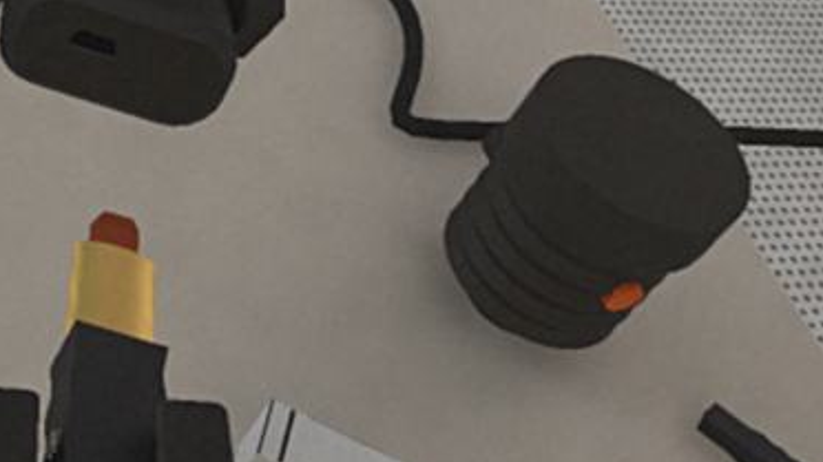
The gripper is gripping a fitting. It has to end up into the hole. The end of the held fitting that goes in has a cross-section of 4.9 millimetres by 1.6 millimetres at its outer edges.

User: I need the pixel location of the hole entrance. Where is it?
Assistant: (94, 43)

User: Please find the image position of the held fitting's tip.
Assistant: (117, 218)

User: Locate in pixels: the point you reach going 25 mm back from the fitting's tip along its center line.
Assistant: (102, 450)

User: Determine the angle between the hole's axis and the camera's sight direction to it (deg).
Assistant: 30°

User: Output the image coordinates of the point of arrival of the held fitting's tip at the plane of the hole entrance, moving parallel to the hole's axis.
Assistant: (112, 66)

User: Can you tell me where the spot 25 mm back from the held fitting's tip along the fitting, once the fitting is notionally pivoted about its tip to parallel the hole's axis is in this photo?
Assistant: (123, 412)

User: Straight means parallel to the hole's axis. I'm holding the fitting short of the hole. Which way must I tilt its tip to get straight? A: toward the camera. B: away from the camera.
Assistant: B

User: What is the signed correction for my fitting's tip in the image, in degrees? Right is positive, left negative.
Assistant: -4°

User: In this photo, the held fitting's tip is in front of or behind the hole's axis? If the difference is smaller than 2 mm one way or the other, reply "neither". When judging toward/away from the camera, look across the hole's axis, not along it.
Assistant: Behind

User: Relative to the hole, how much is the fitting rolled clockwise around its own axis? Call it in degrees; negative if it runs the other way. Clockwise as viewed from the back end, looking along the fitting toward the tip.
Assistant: -1
